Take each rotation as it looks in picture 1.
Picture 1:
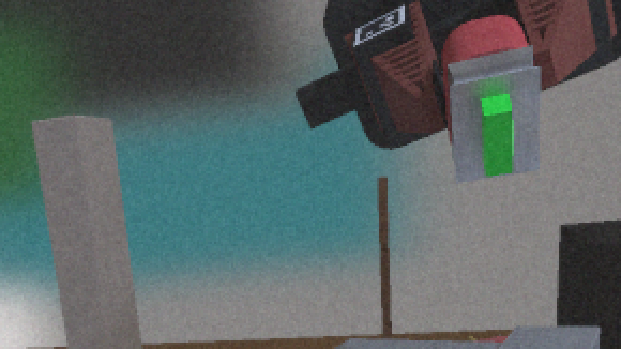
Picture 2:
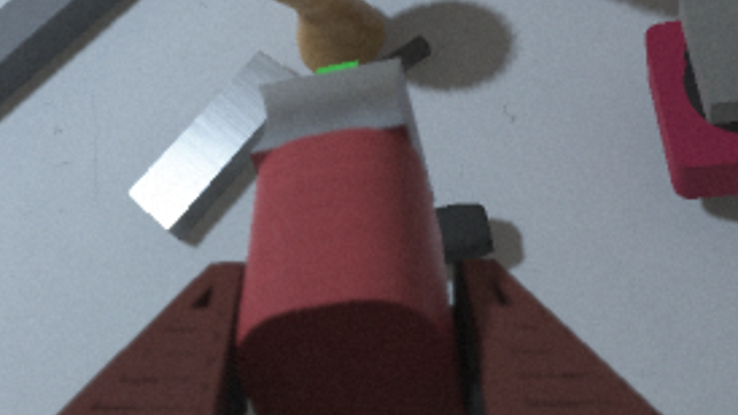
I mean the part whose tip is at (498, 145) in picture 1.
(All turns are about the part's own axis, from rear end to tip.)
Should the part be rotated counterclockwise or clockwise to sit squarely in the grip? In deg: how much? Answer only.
12° counterclockwise
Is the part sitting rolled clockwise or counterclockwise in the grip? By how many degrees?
12° clockwise
